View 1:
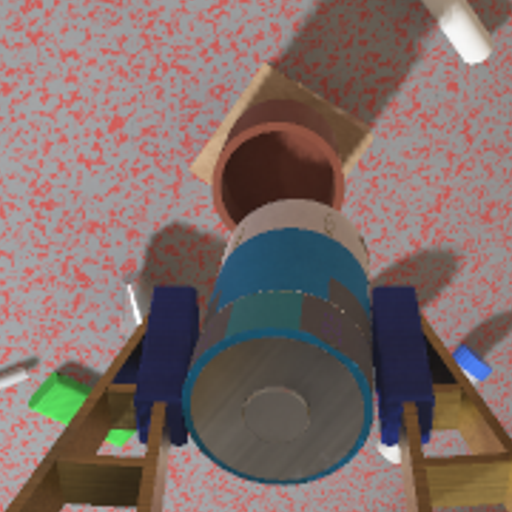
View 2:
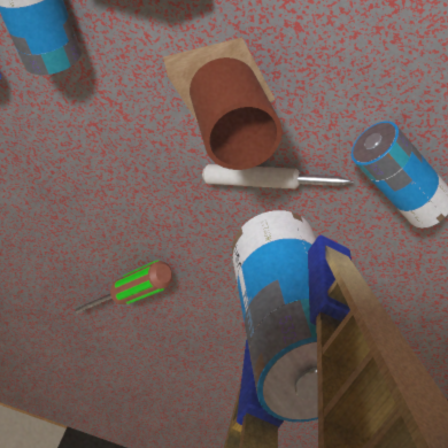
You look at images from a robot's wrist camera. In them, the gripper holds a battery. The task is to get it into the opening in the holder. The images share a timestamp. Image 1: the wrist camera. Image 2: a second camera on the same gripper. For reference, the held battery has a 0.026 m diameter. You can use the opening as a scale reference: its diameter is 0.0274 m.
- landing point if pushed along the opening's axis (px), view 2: (235, 144)
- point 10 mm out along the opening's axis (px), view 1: (277, 197)
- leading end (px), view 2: (273, 245)
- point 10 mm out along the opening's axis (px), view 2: (249, 150)
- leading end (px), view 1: (297, 265)
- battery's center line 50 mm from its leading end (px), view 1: (276, 412)
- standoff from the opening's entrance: 58.3 mm
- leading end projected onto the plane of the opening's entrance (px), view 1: (297, 194)
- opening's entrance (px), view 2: (243, 137)
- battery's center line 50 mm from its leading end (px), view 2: (313, 381)
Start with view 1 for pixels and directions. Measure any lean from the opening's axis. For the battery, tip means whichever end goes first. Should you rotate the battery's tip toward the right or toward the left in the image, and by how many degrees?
Toward the left, 3.0°
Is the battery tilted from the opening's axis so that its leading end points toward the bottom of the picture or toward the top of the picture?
up
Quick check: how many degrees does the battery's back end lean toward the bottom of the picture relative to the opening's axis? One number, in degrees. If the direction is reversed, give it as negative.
7.1
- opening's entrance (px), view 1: (278, 187)
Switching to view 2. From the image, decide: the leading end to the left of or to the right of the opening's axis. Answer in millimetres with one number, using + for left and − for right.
4.4
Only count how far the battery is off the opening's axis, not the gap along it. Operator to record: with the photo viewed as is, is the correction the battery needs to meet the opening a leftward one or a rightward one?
Rightward
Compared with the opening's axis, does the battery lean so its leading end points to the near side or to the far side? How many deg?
far side, 7.2°
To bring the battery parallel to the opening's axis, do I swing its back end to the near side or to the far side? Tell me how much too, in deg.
far side, 7.2°
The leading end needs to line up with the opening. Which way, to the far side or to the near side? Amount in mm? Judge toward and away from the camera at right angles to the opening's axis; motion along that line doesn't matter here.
near side, 1.9 mm
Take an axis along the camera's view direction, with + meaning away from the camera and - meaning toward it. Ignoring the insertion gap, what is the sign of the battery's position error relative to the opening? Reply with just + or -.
+
